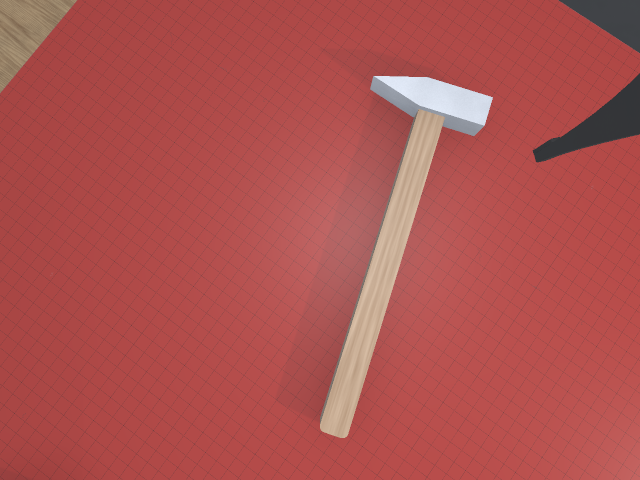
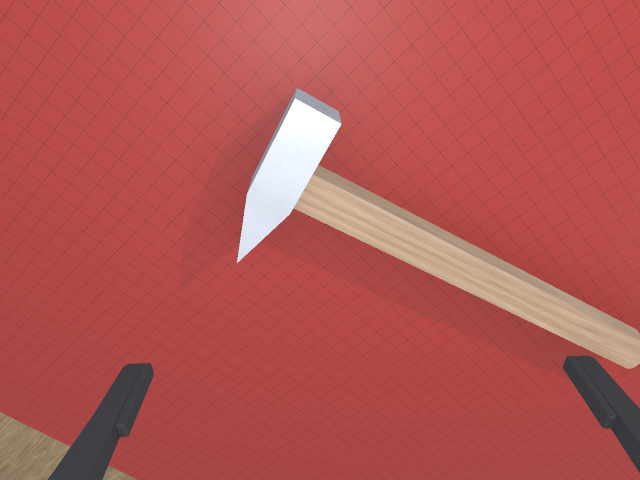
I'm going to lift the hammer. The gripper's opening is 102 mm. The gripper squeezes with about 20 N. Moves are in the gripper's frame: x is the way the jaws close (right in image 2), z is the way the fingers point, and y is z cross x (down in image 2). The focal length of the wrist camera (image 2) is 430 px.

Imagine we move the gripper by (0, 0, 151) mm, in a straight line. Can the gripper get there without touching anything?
No
